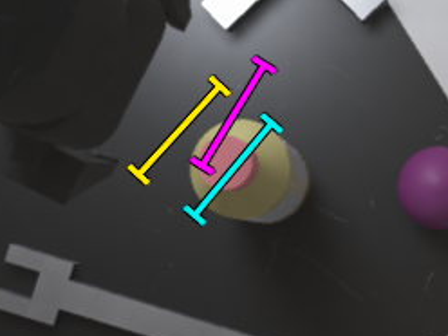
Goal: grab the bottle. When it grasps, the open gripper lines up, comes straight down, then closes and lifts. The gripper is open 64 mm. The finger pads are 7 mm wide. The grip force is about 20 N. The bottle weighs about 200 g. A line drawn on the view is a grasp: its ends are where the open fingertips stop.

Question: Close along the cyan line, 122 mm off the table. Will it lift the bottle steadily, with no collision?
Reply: Yes
